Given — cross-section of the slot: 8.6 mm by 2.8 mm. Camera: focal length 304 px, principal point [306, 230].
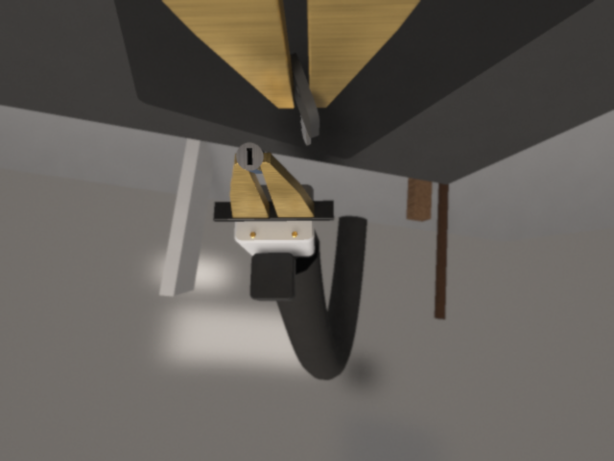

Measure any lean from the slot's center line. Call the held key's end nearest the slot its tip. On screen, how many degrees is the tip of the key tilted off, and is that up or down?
7.6°, down
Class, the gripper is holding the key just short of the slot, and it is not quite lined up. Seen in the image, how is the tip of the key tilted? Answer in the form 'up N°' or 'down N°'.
down 7.6°
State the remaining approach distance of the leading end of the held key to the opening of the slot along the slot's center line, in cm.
Can't tell exactly from nearly end-on: about 0 to 0.6 cm. A side view would help.
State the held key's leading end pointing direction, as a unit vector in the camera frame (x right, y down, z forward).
[0.02, 0.01, 1.00]
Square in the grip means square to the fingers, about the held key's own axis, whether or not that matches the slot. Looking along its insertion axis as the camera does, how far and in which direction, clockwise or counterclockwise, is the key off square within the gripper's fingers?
It's 19.8° counterclockwise off square in the fingers.
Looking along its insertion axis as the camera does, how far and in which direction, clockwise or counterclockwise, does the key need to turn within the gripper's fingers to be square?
It needs to turn 19.8° clockwise in the fingers.
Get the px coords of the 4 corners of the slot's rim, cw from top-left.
[246, 148], [252, 148], [252, 165], [247, 165]
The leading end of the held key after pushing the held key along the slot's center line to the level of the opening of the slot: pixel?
[306, 139]
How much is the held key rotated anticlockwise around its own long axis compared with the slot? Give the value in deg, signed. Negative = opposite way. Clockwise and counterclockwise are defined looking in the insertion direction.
19.8
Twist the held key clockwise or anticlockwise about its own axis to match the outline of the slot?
clockwise
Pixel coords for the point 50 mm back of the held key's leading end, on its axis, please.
[302, 93]
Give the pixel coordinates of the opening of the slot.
[249, 156]
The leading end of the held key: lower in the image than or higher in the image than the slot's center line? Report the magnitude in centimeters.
higher, 0.9 cm
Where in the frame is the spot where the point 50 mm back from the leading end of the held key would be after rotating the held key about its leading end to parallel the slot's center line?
[304, 113]
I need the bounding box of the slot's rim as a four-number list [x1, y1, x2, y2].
[246, 148, 252, 165]
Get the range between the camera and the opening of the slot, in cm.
16.3 cm
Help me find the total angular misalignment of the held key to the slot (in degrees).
7.7°
